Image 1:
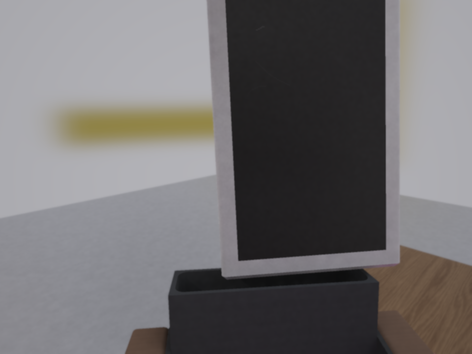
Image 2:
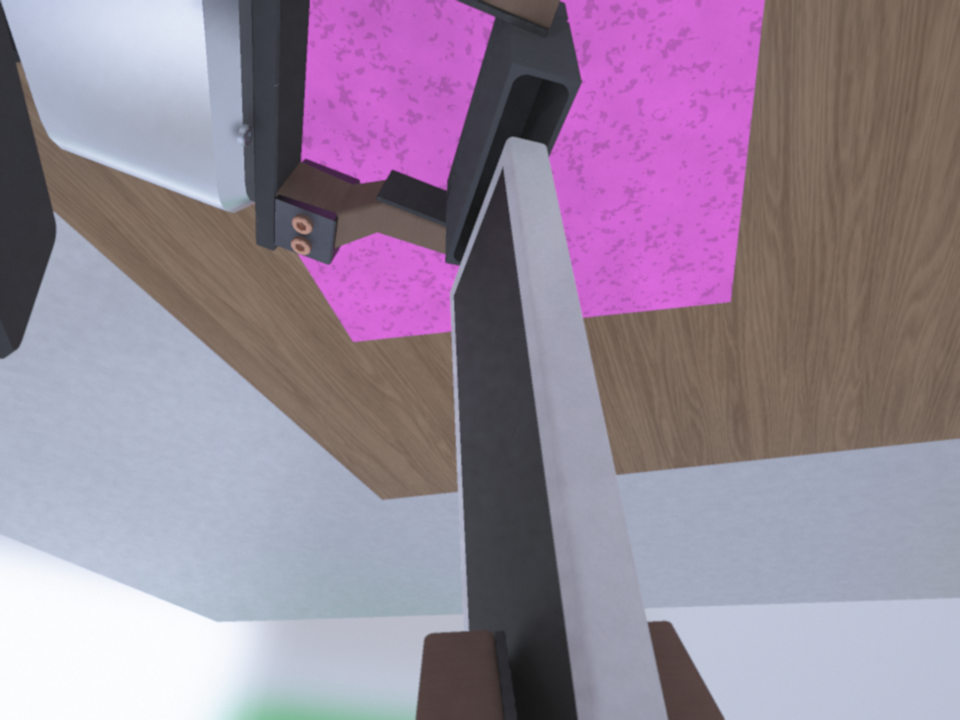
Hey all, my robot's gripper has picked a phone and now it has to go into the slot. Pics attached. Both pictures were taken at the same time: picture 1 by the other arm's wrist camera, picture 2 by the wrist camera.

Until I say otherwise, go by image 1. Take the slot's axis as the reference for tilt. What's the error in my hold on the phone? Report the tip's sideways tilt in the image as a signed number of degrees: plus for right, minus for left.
2°
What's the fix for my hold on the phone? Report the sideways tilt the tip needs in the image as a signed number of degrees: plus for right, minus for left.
-2°
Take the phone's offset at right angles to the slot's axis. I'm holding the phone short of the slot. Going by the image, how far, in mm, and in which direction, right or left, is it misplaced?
9.8 mm, right
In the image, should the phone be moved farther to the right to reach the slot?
No
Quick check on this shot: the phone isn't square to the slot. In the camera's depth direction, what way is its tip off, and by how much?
Toward the camera, 2°
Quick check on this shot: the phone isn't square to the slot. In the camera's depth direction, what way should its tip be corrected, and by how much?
Away from the camera, 2°
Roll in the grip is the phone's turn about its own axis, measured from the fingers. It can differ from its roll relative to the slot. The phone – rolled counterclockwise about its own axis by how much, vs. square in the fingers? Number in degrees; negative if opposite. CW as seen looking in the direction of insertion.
-14
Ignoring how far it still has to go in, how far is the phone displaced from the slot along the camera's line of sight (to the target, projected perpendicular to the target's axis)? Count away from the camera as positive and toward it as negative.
+3.3 mm
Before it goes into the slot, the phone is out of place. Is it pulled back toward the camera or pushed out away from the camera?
Pushed out
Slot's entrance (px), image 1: (271,276)
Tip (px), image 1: (308,268)
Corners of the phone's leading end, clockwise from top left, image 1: (225,270), (381,257), (394,266), (226,279)
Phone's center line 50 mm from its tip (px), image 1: (303,76)
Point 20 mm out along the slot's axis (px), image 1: (270,201)
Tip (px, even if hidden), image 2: (492,226)
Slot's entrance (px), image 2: (503,185)
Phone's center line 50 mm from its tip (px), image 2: (512,416)
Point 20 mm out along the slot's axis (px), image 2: (508,252)
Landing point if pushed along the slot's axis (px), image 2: (492,222)
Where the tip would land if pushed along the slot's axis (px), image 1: (308,272)
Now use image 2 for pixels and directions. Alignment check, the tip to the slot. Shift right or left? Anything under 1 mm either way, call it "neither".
Right
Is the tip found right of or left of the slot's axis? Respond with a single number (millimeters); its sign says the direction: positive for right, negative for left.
-3.0
